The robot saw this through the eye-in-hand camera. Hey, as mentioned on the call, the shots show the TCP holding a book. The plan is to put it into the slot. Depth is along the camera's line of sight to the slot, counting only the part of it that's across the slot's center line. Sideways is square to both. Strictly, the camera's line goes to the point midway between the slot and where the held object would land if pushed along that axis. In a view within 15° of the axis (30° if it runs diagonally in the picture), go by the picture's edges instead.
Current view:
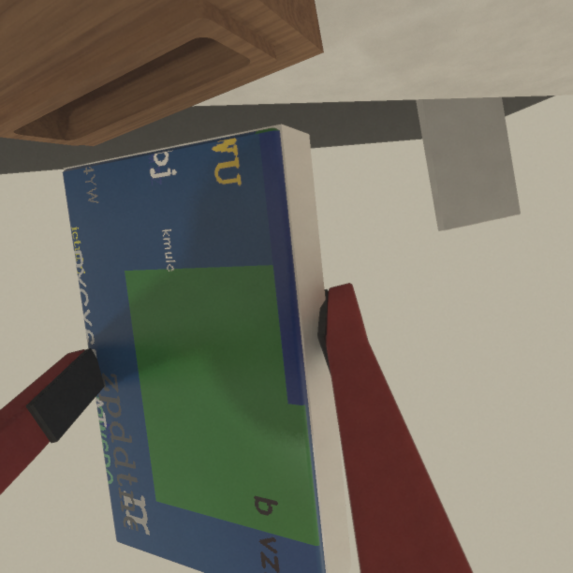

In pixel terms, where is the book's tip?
(176, 152)
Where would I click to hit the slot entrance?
(122, 100)
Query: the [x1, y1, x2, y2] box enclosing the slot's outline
[9, 33, 255, 141]
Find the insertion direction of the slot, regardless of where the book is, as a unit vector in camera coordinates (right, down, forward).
[-0.18, -0.98, -0.03]
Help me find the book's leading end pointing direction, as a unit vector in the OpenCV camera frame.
[-0.09, -0.99, -0.07]
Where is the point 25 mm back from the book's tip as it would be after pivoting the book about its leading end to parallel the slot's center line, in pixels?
(192, 235)
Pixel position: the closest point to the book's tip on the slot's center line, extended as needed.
(133, 158)
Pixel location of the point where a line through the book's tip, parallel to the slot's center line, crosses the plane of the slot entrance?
(165, 96)
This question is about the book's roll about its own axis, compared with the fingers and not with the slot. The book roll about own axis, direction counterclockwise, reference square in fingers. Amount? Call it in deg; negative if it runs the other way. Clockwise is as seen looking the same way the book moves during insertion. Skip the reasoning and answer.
+18
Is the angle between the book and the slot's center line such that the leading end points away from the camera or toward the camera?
Toward
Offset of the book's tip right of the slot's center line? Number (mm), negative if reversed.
+11.5
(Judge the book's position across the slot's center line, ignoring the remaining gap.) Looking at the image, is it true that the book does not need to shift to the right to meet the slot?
Yes
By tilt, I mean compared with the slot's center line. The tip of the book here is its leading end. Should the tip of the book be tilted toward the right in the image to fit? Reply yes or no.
no
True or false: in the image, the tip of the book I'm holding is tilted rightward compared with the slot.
True
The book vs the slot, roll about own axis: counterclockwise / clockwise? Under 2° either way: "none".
Clockwise
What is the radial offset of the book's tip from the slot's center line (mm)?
11.9
